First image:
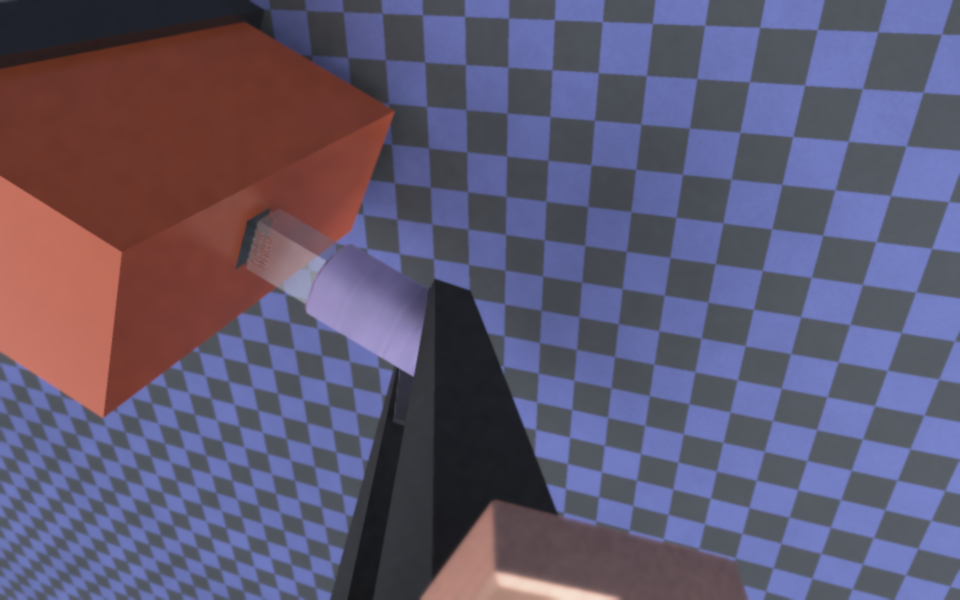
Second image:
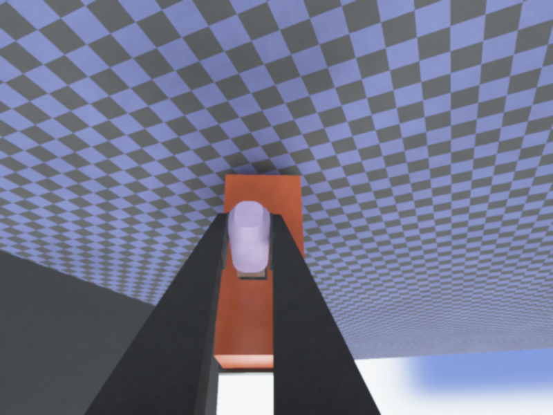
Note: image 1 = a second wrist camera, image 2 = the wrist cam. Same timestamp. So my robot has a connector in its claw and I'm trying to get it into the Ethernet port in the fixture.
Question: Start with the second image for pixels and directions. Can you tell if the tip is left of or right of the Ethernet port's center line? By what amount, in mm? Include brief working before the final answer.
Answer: Tip at (251, 269), Ethernet port at (253, 272)
Gap along the axis ≈ 1.4 mm
Pushed straight in, it lands at (251, 270)
Its miss has a component of 1.7 px left
Scale that way ≈ 2.31 px/mm
Offset = 1.7 / 2.31 = 0.7 mm
=> left, 0.7 mm

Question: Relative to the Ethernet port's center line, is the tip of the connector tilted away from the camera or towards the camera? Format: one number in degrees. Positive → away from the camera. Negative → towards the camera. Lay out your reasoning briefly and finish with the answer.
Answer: If it were straight, the connector would be seen about 20° from end-on
It's seen about 21° from end-on
Its back end leans 21 - 20 = 1° away from the camera, so its tip points towards the camera
=> -1
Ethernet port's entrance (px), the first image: (252, 238)
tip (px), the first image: (261, 237)
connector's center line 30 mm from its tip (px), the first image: (394, 316)
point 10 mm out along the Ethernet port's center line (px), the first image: (296, 265)
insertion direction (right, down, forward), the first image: [-0.85, -0.52, 0.06]
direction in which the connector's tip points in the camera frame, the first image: [-0.86, -0.51, 0.04]
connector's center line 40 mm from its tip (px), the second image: (249, 226)
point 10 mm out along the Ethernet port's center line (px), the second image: (252, 263)
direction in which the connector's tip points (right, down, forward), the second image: [-0.04, 0.51, 0.86]
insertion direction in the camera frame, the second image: [-0.04, 0.49, 0.87]
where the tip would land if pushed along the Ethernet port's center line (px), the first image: (255, 234)
